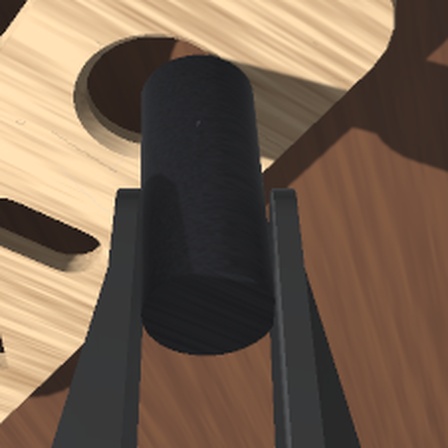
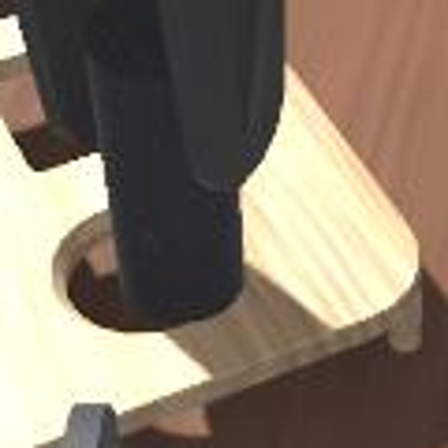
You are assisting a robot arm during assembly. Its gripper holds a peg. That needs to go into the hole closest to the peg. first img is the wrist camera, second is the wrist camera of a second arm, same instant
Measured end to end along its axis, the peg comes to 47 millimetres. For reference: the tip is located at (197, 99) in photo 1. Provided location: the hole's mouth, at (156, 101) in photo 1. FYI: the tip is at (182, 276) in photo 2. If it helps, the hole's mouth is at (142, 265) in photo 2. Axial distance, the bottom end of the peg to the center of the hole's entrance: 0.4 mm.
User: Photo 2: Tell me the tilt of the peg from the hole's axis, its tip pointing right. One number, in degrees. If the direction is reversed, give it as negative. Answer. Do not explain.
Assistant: -1
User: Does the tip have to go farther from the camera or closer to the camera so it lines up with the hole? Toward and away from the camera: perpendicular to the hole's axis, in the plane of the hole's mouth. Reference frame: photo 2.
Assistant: Farther
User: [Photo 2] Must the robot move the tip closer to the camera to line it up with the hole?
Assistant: No
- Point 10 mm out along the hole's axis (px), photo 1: (156, 140)
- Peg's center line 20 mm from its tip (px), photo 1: (201, 182)
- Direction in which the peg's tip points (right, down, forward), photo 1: [-0.04, -0.73, 0.69]
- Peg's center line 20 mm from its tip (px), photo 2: (172, 181)
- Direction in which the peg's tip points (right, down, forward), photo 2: [0.00, 0.60, 0.80]
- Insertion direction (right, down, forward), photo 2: [0.01, 0.60, 0.80]
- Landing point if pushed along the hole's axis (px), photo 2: (182, 278)
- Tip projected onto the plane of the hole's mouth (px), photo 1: (197, 98)
